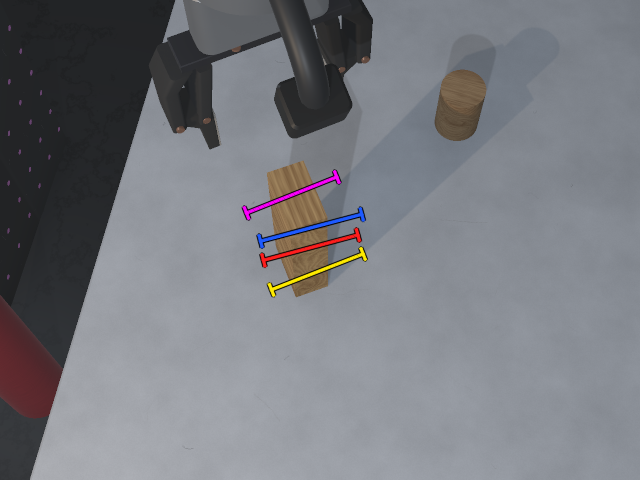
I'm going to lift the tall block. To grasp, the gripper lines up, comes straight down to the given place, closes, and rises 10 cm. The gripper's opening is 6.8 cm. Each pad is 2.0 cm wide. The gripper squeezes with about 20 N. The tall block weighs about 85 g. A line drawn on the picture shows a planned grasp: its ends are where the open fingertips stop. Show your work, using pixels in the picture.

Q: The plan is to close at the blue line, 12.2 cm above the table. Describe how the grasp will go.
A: Open fingertips: (260, 241) and (361, 214)
Way in: clear.
Between the pads: nothing. They close 0.3 cm short of it.
Answer: The fingers miss it, and close on air.
